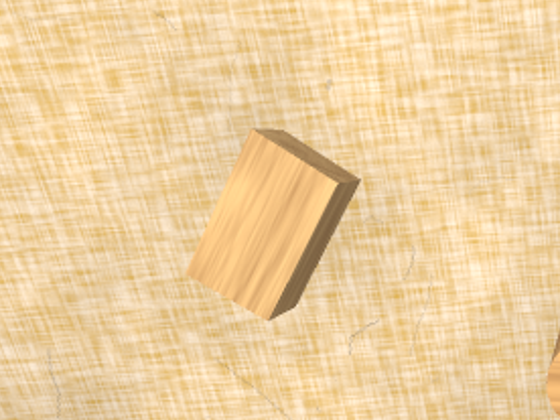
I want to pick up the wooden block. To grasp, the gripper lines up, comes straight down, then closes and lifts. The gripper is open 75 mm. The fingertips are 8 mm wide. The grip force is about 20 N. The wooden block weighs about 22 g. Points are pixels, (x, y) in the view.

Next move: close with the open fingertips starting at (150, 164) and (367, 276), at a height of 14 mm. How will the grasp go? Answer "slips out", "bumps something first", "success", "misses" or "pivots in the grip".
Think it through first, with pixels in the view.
Way in: clear.
The fingers overlap it by 9 mm from their tips.
Width at the pads: 29 mm
Once gripped, the pads press on it head-on.
Weight: about 22 g
Center of mass: (275, 225), 1 mm horizontally from the middle of where it's gripped
The pads can hold that.
Answer: success
